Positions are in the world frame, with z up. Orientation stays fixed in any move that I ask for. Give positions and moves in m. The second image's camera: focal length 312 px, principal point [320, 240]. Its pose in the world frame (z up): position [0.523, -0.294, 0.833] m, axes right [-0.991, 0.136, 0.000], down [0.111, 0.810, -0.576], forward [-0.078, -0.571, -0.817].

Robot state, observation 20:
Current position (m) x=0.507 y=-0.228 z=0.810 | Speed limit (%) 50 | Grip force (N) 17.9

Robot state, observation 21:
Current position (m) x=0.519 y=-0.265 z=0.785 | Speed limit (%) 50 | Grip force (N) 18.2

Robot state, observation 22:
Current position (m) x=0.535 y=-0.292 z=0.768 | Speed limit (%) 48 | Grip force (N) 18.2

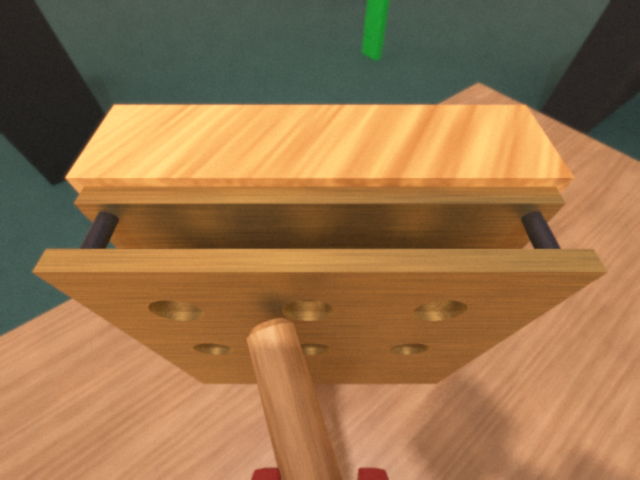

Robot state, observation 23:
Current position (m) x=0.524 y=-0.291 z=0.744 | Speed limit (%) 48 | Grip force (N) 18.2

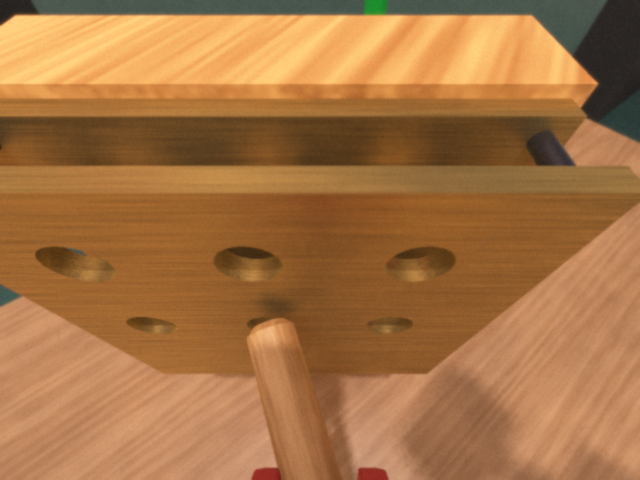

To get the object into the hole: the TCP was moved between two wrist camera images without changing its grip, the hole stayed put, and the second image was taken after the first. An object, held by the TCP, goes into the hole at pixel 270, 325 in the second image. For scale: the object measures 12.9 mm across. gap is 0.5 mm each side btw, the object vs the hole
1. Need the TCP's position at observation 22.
x=0.535 y=-0.292 z=0.768

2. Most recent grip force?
18.2 N
